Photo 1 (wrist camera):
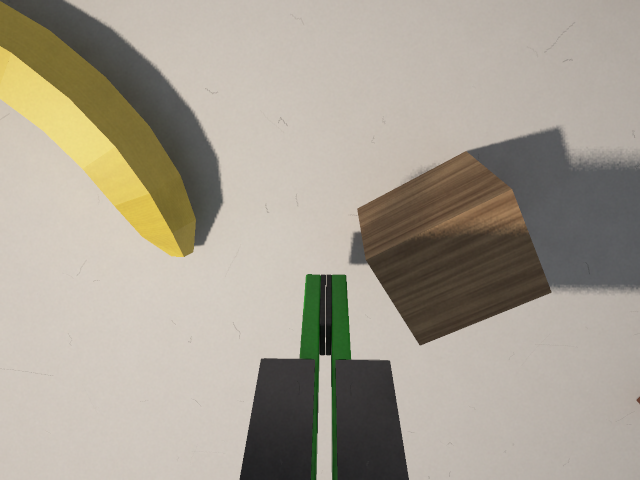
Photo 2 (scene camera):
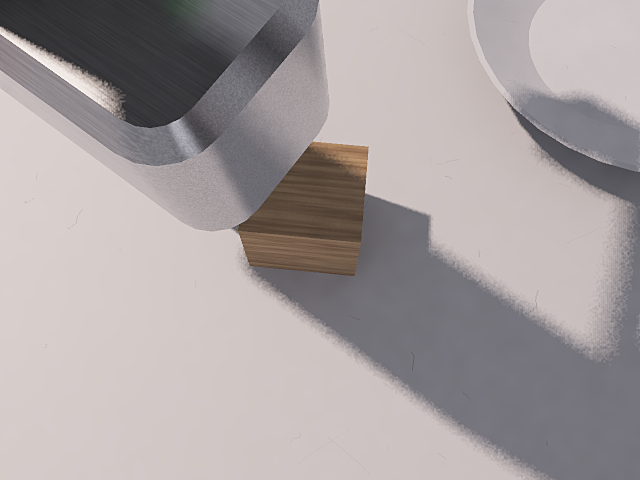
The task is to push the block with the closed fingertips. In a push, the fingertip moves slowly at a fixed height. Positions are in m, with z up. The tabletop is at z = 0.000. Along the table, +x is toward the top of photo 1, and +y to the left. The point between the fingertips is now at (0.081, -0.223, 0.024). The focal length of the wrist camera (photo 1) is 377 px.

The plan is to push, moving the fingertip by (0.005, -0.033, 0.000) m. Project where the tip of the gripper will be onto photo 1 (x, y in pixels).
(411, 279)

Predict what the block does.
It slides, and turns counterclockwise by about 10° (seen from above).
